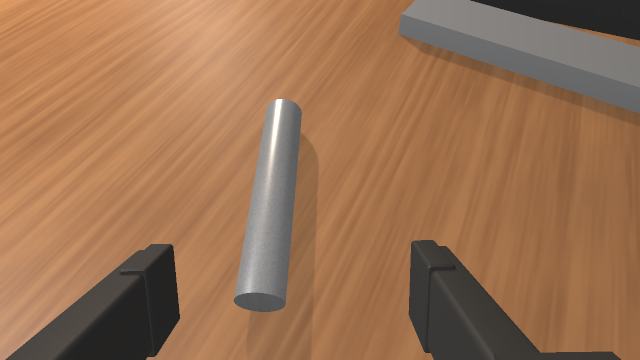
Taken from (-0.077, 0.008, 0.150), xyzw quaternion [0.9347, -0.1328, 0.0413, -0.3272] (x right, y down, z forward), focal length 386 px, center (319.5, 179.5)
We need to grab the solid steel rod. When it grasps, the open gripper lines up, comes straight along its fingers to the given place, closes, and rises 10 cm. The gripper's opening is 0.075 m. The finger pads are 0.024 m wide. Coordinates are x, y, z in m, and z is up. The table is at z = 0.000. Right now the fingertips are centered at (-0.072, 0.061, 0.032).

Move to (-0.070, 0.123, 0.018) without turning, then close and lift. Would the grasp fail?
No
